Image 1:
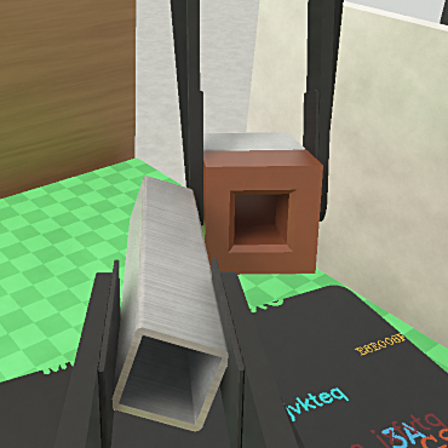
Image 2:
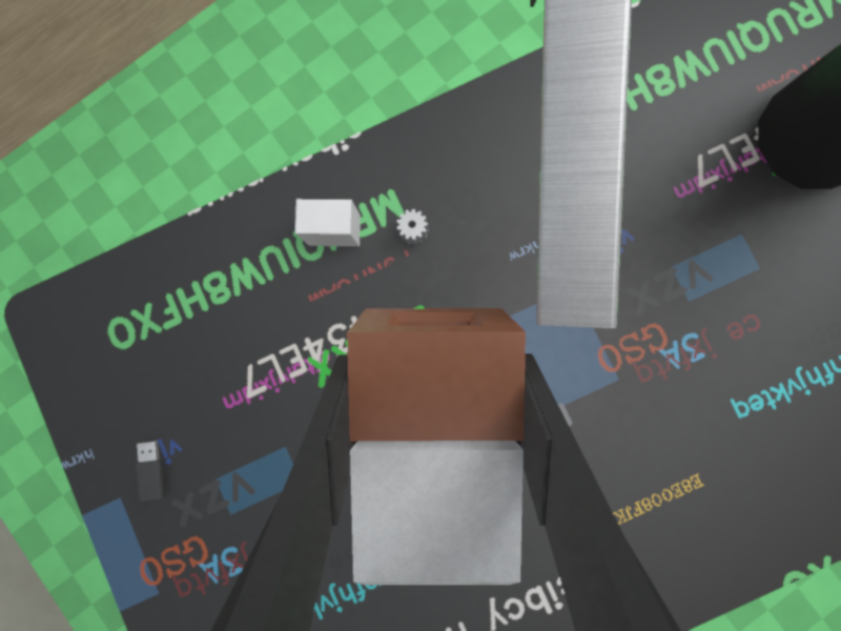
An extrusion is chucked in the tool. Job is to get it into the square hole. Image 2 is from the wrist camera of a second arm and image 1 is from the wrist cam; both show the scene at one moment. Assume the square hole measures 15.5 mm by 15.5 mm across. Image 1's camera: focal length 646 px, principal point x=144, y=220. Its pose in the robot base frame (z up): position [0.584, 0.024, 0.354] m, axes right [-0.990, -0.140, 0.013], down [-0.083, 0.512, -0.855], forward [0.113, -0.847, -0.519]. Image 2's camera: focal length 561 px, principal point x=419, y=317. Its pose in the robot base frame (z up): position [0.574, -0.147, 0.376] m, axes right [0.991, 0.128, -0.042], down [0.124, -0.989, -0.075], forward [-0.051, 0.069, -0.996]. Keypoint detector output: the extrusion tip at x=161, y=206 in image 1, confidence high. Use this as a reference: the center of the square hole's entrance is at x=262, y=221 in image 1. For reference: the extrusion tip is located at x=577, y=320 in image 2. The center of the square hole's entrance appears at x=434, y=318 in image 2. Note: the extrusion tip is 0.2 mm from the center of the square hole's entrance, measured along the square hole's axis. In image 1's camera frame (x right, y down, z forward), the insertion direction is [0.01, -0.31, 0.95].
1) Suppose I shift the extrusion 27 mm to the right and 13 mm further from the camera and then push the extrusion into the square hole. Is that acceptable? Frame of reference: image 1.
Not yet. Turn the extrusion 18 deg anticlockwise, as seen from its back end. Then make that move, and push it straight in.
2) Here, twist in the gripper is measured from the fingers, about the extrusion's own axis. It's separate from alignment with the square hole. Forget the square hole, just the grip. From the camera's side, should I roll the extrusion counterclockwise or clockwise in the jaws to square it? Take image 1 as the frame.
counterclockwise
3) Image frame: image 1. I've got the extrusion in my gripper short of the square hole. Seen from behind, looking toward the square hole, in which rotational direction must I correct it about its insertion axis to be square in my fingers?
Counter-clockwise
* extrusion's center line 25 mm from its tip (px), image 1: x=162, y=235
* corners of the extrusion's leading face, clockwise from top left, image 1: x=144, y=174, x=194, y=190, x=177, y=237, x=128, y=222
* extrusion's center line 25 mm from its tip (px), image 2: x=582, y=195
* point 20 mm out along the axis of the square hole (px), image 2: x=434, y=223
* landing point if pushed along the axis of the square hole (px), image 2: x=577, y=321
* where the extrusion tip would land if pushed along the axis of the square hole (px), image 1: x=161, y=206
